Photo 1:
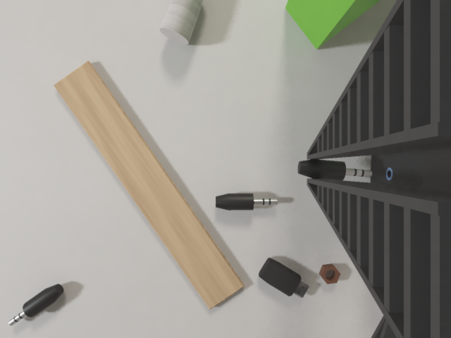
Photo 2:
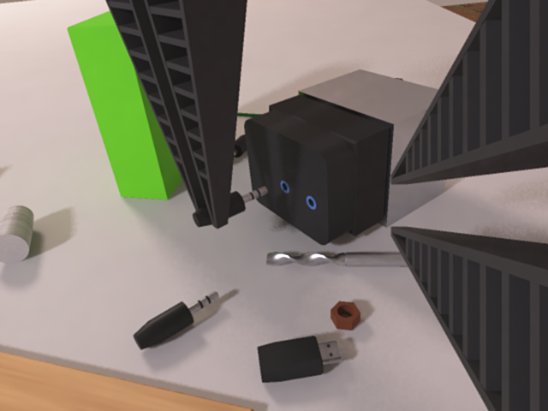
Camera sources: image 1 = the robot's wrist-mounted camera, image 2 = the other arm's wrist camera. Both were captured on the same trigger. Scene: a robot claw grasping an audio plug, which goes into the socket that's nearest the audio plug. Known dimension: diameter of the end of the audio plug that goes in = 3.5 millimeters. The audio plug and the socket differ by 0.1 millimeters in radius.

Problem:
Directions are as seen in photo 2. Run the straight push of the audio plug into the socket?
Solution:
No. Tilt the audio plug's tail end 3° toward the viewer, pivoting on its leading end. Move the audio plug 2.4 mm toward the bottom of the picture and 2.1 mm away from the viewer. Then slide it straight in.
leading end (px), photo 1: (371, 173)
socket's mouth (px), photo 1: (389, 173)
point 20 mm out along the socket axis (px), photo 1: (348, 172)
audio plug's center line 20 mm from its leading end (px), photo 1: (330, 170)
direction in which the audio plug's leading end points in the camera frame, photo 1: [1.00, 0.09, -0.02]
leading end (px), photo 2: (266, 189)
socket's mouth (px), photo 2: (284, 186)
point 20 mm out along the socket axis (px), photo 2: (249, 203)
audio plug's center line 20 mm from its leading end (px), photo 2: (227, 206)
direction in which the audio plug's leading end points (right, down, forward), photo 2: [0.82, -0.38, 0.42]
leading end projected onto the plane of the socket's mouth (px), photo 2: (284, 181)
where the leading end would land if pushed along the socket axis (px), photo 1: (392, 174)
